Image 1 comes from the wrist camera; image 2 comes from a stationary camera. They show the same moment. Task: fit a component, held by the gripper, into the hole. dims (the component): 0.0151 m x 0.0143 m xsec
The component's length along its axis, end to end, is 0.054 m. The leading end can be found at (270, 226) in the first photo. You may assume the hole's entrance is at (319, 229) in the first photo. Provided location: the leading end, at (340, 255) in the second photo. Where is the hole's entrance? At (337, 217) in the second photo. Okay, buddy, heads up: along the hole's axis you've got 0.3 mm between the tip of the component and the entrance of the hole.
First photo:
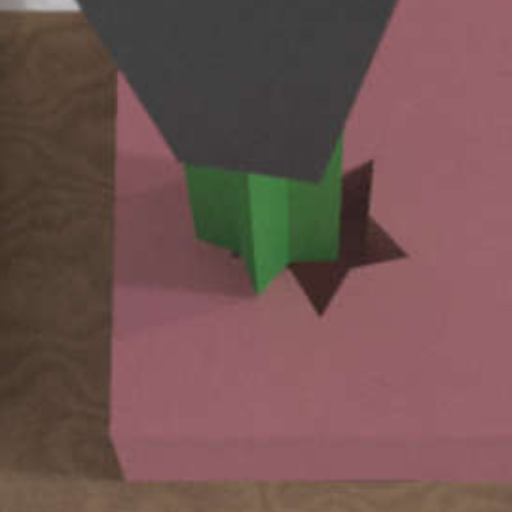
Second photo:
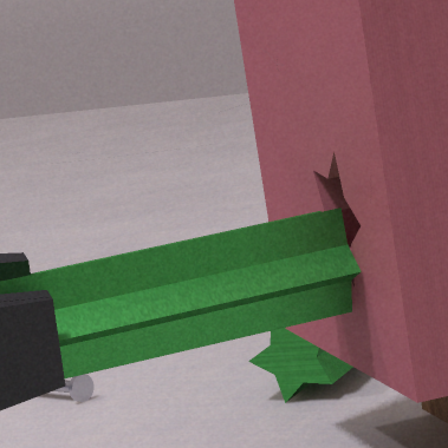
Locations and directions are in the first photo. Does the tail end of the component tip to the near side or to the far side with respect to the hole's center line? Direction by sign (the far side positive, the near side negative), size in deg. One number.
-1
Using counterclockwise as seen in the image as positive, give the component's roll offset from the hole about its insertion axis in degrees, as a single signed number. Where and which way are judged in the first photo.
-9
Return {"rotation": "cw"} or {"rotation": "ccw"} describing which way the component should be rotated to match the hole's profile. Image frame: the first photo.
{"rotation": "ccw"}
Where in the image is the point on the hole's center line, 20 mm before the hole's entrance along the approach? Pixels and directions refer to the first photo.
(324, 152)
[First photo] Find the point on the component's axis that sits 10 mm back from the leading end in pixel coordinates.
(268, 192)
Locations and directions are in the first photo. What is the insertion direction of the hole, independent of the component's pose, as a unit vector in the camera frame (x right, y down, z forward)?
[0.01, 0.22, 0.98]
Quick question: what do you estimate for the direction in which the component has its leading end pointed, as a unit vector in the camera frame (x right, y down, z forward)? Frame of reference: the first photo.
[0.02, 0.20, 0.98]
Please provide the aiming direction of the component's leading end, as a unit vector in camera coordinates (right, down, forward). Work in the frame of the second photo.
[0.94, -0.21, 0.28]
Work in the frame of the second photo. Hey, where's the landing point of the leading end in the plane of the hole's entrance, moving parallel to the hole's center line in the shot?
(342, 254)
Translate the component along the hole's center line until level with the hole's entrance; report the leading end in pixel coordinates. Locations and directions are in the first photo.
(270, 228)
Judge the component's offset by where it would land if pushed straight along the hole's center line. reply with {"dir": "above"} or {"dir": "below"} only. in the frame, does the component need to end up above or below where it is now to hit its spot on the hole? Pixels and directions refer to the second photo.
{"dir": "above"}
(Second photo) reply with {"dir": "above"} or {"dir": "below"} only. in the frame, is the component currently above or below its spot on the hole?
{"dir": "below"}
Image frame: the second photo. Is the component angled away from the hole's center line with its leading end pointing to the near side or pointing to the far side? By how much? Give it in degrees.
far side, 1°
